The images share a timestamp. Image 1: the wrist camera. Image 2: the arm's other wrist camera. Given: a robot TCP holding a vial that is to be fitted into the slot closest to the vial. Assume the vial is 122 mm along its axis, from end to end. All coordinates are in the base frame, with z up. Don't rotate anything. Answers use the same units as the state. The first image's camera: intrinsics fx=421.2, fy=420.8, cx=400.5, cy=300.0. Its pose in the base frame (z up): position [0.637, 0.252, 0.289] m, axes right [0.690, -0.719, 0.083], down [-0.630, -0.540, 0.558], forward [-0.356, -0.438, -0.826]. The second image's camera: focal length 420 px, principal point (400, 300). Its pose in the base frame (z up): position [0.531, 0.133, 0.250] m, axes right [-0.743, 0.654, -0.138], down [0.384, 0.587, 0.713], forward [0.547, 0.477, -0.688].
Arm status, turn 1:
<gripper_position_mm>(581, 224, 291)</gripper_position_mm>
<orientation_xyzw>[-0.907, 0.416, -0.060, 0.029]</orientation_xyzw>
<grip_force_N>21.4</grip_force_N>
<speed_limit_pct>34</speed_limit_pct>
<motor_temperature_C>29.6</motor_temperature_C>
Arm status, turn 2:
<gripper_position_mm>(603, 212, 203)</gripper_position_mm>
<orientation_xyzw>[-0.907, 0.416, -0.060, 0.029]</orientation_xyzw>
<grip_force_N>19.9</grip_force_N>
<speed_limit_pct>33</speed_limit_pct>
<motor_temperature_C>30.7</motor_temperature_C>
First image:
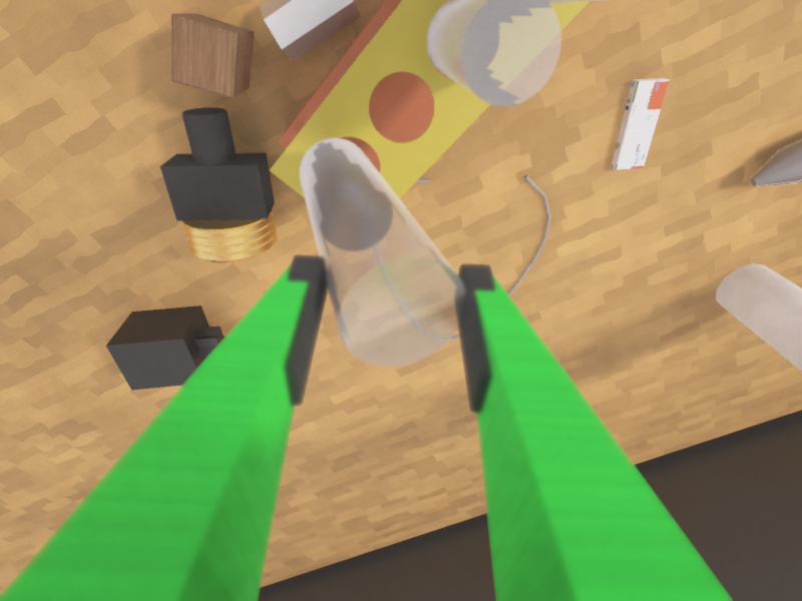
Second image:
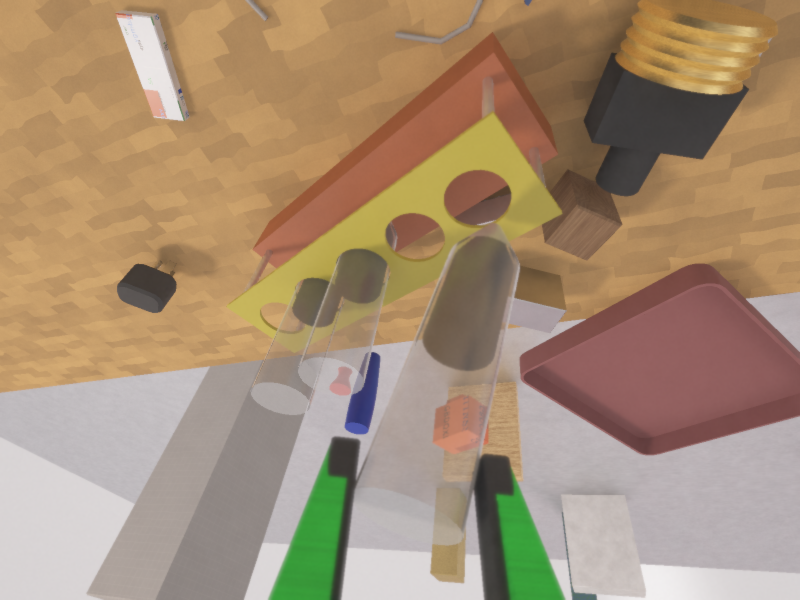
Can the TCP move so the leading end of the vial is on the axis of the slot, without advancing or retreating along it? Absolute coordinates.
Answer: (604, 200, 203)

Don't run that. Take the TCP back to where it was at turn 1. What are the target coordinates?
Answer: (581, 224, 291)
